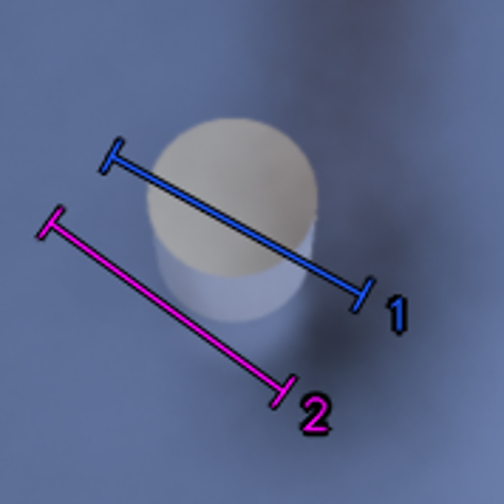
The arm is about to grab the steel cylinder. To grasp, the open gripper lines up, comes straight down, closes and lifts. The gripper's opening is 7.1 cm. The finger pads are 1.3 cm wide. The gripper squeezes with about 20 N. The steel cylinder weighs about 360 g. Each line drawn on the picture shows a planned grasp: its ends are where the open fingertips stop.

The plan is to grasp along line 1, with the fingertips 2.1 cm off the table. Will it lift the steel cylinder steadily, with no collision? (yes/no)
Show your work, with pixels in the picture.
Open fingertips: (111, 156) and (362, 295)
Way in: clear.
The fingers overlap it by 1.6 cm from their tips.
Width at the pads: 3.9 cm
Once gripped, the pads press on it head-on.
Weight: about 360 g
Center of mass: (233, 222), 0.1 cm horizontally from the middle of where it's gripped
The pads can hold that.
Answer: yes
